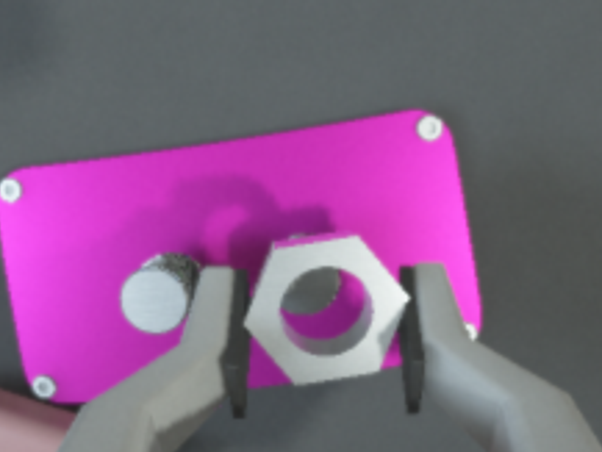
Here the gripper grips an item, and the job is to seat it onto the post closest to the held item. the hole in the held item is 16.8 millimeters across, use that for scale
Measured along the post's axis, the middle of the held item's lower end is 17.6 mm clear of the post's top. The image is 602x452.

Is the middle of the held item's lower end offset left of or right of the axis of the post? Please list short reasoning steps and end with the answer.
Leading end at (321, 298), post at (303, 281)
Gap along the axis ≈ 17.6 mm
Pushed straight on, it lands at (321, 283)
Its miss has a component of 17.8 px right
Scale that way ≈ 4.65 px/mm
Offset = 17.8 / 4.65 = 3.8 mm
Final answer: Right
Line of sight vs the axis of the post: 10°
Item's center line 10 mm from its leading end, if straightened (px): (321, 309)
